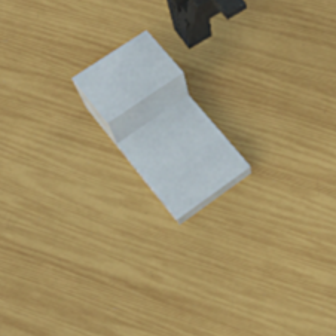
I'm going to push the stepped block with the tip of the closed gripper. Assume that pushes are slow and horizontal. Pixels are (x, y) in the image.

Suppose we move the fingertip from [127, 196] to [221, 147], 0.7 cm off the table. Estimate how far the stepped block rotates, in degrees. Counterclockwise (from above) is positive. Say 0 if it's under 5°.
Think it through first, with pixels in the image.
In the image, it goes mostly right.
The center of mass is at [148, 111]. Projected to the push's height, it's at [150, 117].
The push's line passes below the center of mass.
Pushing right, below the center of mass, turns it counterclockwise.
Answer: 50
